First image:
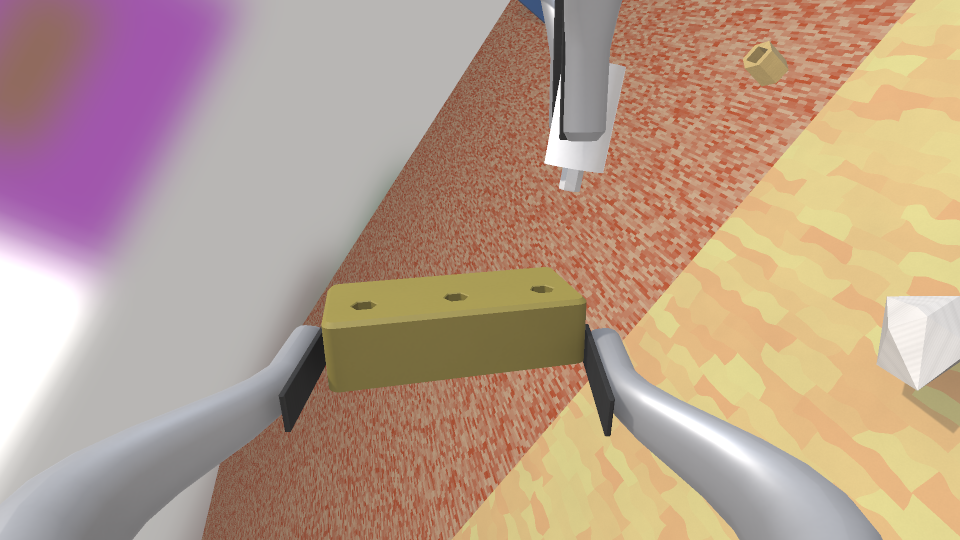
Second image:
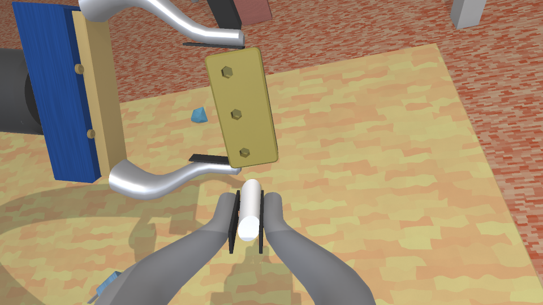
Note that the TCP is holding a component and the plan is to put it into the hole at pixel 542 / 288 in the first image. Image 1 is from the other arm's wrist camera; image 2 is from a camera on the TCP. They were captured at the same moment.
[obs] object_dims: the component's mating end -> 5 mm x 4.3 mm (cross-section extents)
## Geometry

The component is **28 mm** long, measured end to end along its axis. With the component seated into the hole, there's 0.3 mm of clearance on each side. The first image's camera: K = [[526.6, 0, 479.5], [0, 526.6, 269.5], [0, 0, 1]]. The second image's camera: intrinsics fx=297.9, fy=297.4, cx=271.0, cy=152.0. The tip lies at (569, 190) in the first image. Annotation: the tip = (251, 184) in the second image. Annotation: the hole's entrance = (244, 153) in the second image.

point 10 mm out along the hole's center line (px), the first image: (543, 248)
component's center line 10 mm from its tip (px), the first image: (577, 147)
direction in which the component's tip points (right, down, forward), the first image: [-0.15, 0.95, 0.27]
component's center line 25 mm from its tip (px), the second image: (249, 222)
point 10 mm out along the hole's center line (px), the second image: (243, 160)
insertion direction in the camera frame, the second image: [-0.01, -0.36, 0.93]
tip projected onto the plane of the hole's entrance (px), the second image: (253, 164)
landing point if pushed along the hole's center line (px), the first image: (565, 281)

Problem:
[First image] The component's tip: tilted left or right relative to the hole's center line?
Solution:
left

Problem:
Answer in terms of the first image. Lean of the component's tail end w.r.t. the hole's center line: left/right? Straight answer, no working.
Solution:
right

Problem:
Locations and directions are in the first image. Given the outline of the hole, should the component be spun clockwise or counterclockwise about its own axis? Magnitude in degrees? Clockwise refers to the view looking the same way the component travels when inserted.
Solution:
counterclockwise, 22 degrees

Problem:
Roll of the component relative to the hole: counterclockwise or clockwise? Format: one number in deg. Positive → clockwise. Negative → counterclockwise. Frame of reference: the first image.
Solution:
22

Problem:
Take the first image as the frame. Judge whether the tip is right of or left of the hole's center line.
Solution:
right

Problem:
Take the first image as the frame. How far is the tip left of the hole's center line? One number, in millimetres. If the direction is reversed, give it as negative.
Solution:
-6

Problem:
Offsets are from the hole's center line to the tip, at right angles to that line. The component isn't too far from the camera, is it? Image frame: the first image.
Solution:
Yes, it is.

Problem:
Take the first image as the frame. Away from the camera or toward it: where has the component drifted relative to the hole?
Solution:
Away from it
